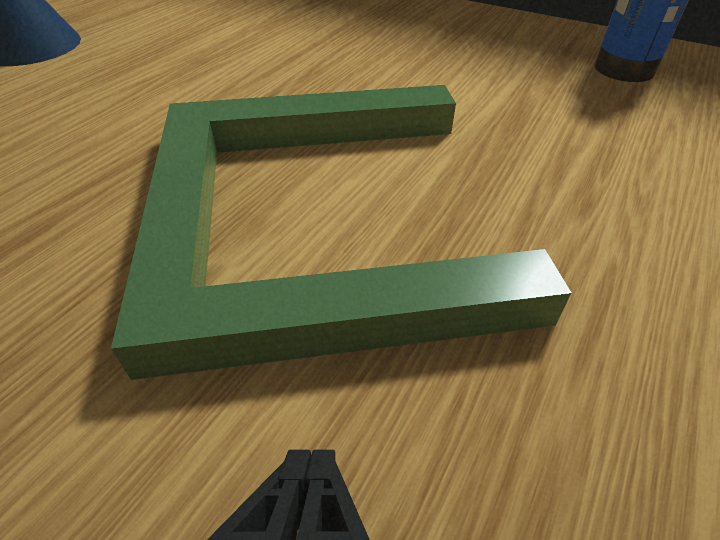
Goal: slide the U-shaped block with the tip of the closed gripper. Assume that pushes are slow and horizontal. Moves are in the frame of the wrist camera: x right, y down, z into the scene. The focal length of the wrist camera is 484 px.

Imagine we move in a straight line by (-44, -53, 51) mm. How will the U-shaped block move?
It slides, and turns clockwise by about 10° (seen from above).
